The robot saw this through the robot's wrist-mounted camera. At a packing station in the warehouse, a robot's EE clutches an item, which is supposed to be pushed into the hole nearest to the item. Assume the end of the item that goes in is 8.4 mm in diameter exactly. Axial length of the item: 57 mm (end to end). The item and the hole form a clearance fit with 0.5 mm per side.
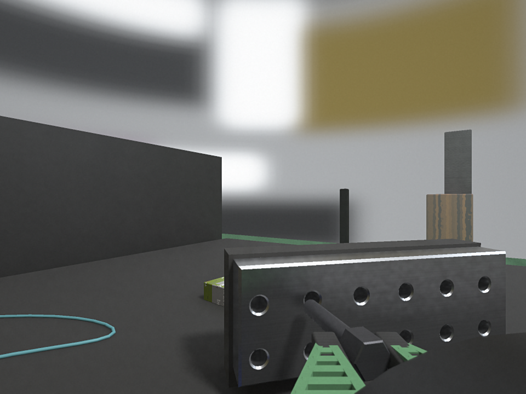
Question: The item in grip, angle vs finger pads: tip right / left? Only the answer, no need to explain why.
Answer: left

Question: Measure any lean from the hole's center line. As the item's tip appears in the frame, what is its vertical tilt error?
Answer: Tip tilted down

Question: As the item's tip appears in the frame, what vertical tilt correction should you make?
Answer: Tip tilted up

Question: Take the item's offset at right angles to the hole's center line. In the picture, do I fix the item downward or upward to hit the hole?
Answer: Fix it upward in the picture.
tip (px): (310, 307)
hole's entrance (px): (312, 300)
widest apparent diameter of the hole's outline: 17 px
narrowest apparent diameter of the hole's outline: 15 px
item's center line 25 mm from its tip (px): (331, 325)
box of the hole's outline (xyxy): [305, 291, 320, 308]
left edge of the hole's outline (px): (305, 300)
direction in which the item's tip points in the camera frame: [-0.23, 0.03, 0.97]
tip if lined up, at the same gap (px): (317, 304)
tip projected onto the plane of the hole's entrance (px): (305, 302)
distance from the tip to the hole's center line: 5 mm
